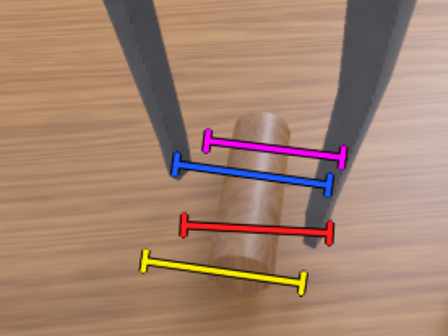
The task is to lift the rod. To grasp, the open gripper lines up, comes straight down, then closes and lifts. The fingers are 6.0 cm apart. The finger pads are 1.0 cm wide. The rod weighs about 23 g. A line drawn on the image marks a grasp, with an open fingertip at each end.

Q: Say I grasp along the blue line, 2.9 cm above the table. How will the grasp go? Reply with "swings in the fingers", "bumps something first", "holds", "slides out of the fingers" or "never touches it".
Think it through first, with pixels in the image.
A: Open fingertips: (176, 164) and (328, 185)
Way in: clear.
Between the pads: nothing. They close 0.4 cm short of it.
Answer: never touches it
